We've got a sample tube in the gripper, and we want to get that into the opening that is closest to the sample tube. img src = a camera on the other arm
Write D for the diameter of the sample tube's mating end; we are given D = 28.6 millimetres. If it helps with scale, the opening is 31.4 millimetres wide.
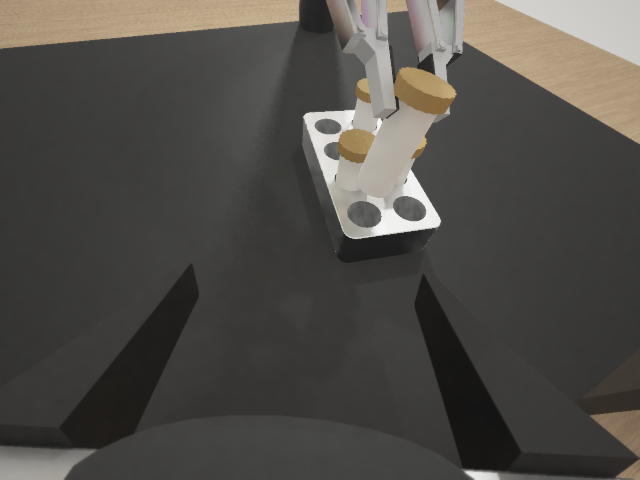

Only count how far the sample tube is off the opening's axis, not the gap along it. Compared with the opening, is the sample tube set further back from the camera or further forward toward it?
Further forward
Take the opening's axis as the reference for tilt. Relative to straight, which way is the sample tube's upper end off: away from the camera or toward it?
Its upper end is off away from the camera.
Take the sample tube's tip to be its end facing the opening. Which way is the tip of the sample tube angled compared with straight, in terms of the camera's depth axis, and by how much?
Toward the camera, 6°
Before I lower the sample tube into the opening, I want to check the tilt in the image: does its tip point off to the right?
No
